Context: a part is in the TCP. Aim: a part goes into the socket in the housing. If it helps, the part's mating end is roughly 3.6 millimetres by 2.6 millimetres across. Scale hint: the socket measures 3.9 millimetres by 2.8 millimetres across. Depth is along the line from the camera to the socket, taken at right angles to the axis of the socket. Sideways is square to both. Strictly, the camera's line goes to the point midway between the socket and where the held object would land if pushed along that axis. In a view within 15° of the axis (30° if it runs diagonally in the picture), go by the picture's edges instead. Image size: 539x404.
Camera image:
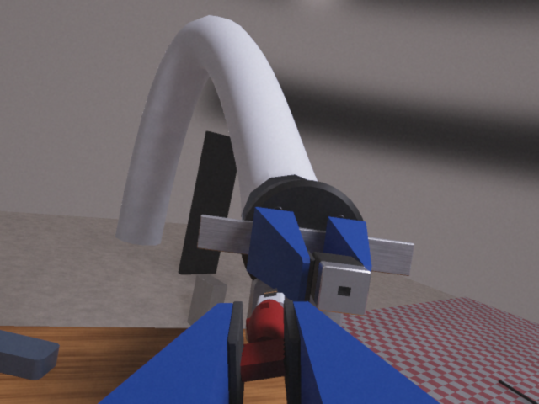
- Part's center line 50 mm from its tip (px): x=264, y=358
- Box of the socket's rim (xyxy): [337, 285, 351, 296]
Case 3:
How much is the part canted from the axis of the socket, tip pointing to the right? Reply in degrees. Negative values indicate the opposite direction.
2
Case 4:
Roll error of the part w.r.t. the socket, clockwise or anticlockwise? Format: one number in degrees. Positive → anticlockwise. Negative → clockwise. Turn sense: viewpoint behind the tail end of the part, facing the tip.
17
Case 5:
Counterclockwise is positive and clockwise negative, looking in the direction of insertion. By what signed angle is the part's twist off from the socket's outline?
+17°
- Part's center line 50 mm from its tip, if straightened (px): x=283, y=375
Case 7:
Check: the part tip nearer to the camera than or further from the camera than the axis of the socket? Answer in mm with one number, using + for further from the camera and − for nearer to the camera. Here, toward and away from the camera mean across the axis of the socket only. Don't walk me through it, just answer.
-10
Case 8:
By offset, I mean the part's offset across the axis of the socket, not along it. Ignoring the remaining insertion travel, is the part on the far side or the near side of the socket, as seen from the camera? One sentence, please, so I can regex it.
It is on the near side.
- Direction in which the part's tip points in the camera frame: [0.05, 0.01, 1.00]
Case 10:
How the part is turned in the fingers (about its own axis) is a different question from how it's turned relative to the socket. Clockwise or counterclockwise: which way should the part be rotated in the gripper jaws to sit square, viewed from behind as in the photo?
Clockwise
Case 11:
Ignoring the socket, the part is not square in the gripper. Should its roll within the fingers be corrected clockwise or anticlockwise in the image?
Clockwise
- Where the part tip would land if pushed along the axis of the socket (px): x=271, y=289
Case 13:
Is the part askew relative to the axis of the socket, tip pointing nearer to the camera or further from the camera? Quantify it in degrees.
Further, 5 deg
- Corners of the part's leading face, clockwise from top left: x=265, y=289, x=277, y=288, x=278, y=296, x=266, y=298
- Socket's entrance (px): x=344, y=291
